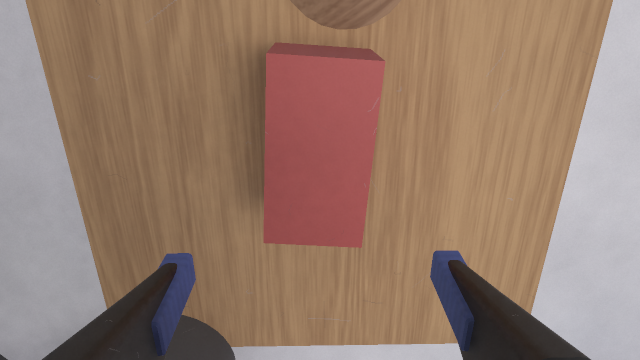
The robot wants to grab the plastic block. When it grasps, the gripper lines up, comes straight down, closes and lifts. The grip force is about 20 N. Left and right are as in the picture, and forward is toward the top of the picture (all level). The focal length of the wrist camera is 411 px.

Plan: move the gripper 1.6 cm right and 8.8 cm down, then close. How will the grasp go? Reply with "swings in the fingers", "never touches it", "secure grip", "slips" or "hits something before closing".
hits something before closing

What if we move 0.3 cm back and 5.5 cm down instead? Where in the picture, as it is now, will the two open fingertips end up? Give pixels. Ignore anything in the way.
(230, 190) and (392, 189)

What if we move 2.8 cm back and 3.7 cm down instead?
(229, 270) and (397, 268)
